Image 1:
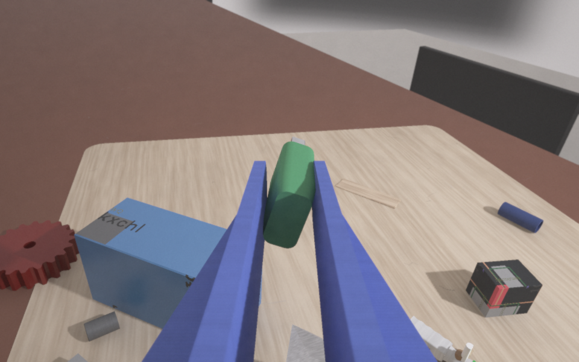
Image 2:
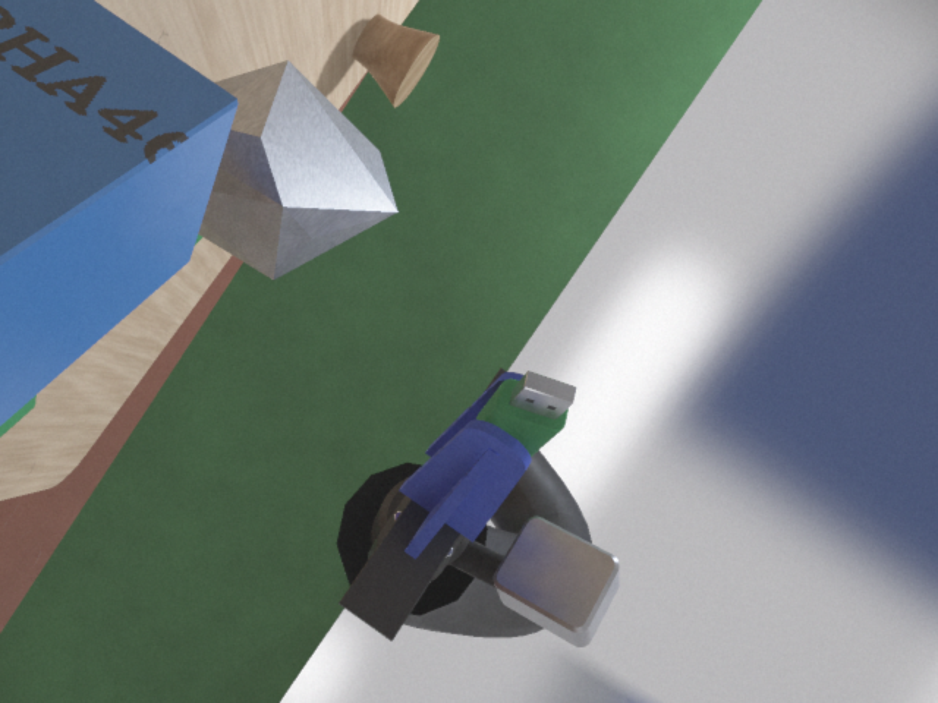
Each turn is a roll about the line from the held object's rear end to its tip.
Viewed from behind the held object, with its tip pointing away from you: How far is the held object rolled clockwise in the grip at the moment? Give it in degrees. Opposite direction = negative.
+18.4
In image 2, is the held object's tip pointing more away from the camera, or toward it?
toward
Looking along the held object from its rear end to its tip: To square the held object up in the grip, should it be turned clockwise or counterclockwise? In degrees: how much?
counterclockwise, 18.4°
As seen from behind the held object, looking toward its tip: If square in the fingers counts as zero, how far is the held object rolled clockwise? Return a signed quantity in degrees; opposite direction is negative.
+18.4
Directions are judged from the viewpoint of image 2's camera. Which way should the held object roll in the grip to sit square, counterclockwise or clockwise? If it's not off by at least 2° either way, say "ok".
clockwise
